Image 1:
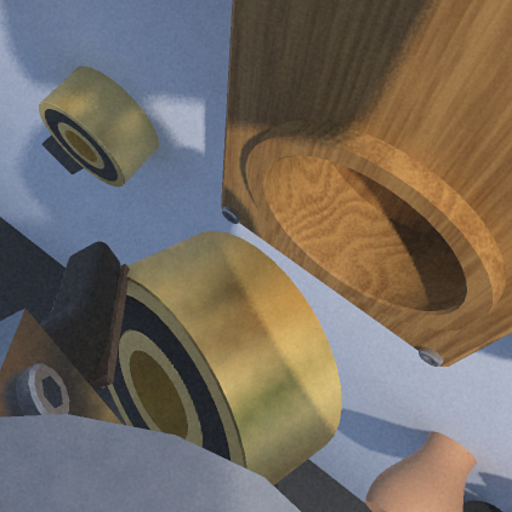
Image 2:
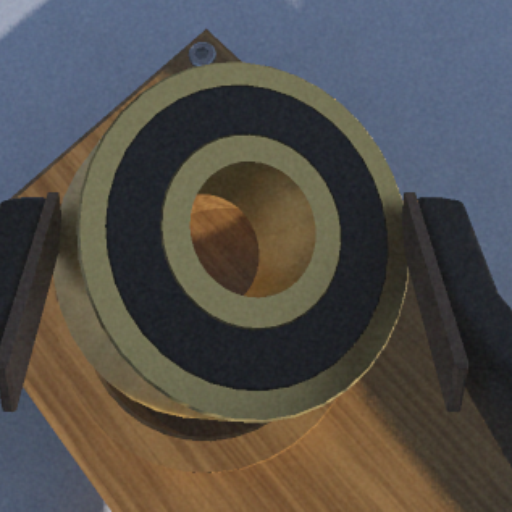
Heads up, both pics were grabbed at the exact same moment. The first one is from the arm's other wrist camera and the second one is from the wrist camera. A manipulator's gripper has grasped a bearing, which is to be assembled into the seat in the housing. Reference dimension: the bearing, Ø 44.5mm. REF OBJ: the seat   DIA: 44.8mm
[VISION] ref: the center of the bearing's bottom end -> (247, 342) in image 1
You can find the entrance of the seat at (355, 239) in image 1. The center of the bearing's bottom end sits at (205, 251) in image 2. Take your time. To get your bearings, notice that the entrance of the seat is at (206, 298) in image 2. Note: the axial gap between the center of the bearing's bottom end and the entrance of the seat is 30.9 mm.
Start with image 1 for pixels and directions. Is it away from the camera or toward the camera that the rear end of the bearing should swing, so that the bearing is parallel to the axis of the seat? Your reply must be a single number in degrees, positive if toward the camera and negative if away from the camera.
-20
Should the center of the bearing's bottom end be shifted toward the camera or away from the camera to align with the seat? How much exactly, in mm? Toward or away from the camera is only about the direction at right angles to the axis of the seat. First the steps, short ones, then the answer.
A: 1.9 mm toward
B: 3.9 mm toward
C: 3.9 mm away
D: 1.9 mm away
Image 1: leading end at (247, 342), seat at (355, 239)
Image 2: leading end at (205, 251), seat at (206, 298)
Let g be the gap along the axis, d the offset away from image 1's camera, and s the offset to the right in image 1
s ≈ -4.2 mm
In image 1 it looks 27.0 mm out along the axis: 0.9 g + 0.43 d + 0.01 s = 27.0
In image 2 it looks 5.1 mm out along the axis: 0.23 g + 0.97 d + 0.04 s = 5.1
Solving: g = 31.0 mm, d = -1.9 mm
Answer: D
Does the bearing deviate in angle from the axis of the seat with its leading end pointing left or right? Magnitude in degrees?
Right, 18°
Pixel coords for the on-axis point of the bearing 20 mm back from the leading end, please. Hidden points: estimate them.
(160, 394)
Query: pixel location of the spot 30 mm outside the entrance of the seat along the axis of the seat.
(266, 354)
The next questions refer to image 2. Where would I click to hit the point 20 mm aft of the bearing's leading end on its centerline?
(252, 228)
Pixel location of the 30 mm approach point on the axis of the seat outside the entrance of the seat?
(176, 261)
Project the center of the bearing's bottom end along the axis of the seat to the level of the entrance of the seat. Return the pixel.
(231, 291)
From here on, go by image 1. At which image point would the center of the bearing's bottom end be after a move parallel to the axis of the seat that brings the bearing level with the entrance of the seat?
(341, 223)
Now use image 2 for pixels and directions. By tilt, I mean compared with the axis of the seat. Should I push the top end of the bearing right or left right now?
Left
